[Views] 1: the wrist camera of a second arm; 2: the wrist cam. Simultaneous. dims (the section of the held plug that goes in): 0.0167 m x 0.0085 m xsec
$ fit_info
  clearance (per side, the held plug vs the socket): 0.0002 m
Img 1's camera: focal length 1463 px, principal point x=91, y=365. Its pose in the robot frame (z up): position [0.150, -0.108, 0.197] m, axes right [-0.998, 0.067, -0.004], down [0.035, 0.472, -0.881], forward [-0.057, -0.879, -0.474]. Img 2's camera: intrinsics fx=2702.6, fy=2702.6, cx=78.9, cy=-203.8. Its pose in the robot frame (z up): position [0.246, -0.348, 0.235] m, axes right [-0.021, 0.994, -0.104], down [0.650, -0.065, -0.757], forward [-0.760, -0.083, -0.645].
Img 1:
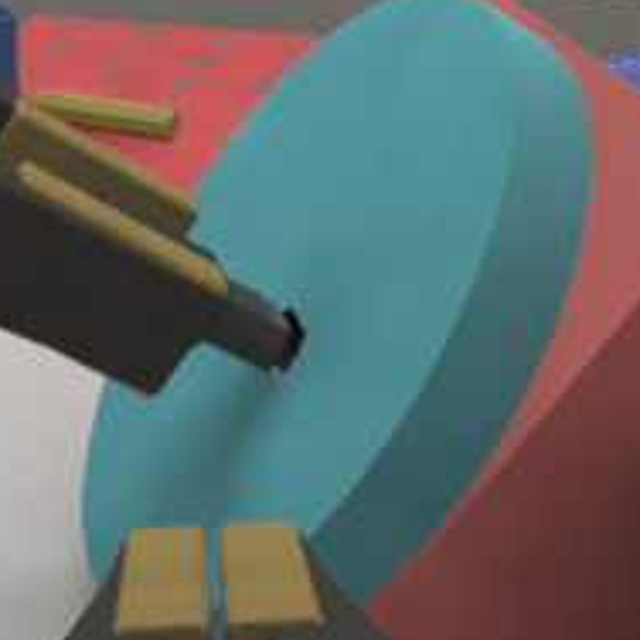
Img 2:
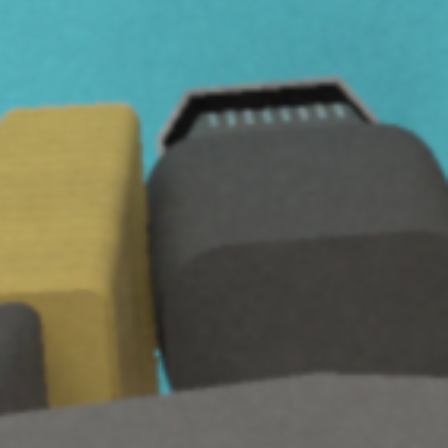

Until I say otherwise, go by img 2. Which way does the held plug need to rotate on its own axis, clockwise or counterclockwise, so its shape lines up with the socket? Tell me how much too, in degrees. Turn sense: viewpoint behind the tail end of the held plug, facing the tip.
1.3° counterclockwise
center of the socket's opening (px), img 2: x=268, y=141
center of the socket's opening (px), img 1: x=285, y=337
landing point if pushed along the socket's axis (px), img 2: x=275, y=148

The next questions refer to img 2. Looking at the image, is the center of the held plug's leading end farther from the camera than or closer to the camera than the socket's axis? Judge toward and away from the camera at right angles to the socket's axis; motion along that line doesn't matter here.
farther

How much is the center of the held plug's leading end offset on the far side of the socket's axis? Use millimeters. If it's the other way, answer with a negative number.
+0.7
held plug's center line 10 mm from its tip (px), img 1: x=227, y=311
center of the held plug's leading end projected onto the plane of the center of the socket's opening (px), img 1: x=284, y=341
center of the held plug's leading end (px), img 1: x=269, y=333
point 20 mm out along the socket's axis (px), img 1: x=199, y=291
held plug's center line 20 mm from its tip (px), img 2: x=299, y=235
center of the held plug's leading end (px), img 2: x=277, y=160
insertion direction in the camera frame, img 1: [0.85, 0.42, 0.33]

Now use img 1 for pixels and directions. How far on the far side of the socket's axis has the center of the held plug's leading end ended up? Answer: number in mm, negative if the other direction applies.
-0.4

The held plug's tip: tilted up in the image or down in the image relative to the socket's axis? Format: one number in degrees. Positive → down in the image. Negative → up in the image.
-0.8
